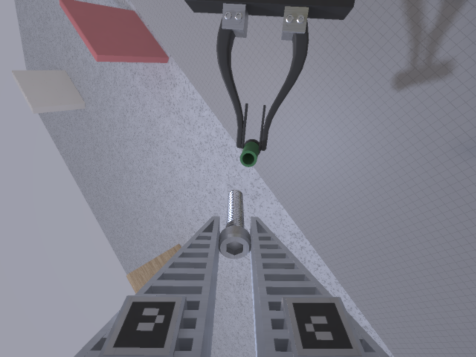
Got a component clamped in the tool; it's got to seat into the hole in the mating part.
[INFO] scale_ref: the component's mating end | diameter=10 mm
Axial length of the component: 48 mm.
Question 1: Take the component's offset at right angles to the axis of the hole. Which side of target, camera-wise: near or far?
Far.
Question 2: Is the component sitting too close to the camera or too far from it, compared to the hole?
Too far
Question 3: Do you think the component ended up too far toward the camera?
No
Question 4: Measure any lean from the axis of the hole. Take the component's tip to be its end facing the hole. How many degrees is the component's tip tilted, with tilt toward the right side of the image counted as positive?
-9.2°
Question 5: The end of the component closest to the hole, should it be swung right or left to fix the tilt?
It should be swung right.
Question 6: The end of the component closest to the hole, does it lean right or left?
It leans left.
